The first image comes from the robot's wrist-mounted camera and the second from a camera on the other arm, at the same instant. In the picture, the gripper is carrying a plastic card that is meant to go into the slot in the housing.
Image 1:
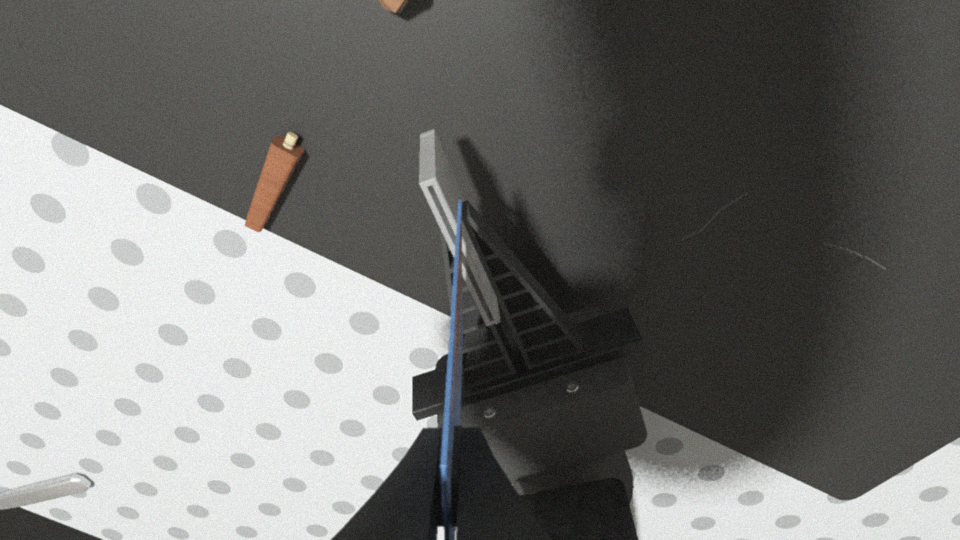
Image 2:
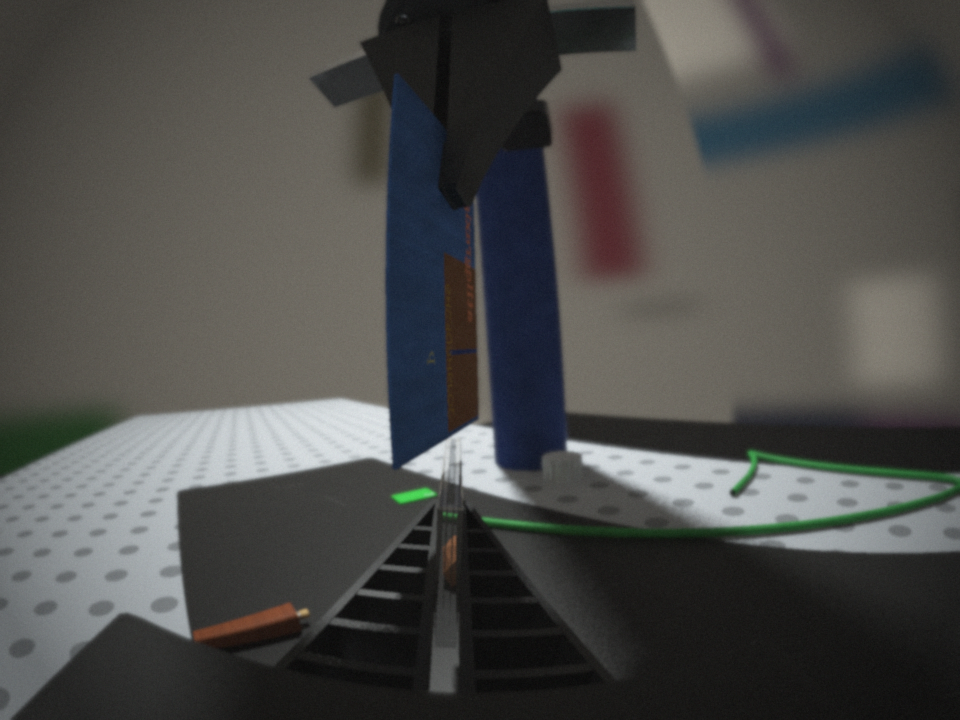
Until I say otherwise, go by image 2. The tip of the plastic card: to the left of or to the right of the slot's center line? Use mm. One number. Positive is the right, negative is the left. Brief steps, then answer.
Tip at (446, 439), slot at (452, 463)
Gap along the axis ≈ 7.0 mm
Pushed straight in, it lands at (445, 465)
Its miss has a component of 7.2 px to the left
Scale that way ≈ 3.8 px/mm
Offset = 7.2 / 3.8 = 1.9 mm
Answer: -1.9
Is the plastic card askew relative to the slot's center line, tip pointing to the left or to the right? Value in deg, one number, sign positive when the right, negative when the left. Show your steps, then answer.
Tip at (446, 439)
50 mm back along its center line: (441, 244)
If it were straight, that would be at (457, 244)
The difference has a component of 16.1 px to the left
At about 3.89 px/mm, that's 16.1 / 3.89 = 4.1 mm
Its back end leans asin(4.1 / 50) = 5° that way, so its tip points to the right
Answer: 5
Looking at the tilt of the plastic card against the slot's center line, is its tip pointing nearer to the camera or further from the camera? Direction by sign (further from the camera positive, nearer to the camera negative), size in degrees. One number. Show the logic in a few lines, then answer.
If it were straight, the plastic card would be seen about 76° from end-on
It's seen about 76° from end-on
Its back end leans 76 - 76 = 0°
Answer: 0
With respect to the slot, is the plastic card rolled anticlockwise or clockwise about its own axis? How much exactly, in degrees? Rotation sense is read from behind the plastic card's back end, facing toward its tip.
clockwise, 20 degrees
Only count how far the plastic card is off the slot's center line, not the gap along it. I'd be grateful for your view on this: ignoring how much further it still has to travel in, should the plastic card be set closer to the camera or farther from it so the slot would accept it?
farther
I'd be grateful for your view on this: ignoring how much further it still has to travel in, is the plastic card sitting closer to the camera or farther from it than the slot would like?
closer
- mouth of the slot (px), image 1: (463, 259)
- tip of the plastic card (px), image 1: (460, 278)
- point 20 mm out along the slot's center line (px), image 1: (467, 297)
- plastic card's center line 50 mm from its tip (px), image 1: (454, 404)
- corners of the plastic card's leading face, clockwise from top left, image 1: (458, 204), (461, 204), (462, 339), (460, 339)
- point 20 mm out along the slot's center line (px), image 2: (456, 389)
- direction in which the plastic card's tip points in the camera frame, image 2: [0.02, 1.00, 0.04]
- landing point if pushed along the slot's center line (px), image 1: (459, 265)
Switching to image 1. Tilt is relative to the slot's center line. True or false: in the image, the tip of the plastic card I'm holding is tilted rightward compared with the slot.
True
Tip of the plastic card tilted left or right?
Right
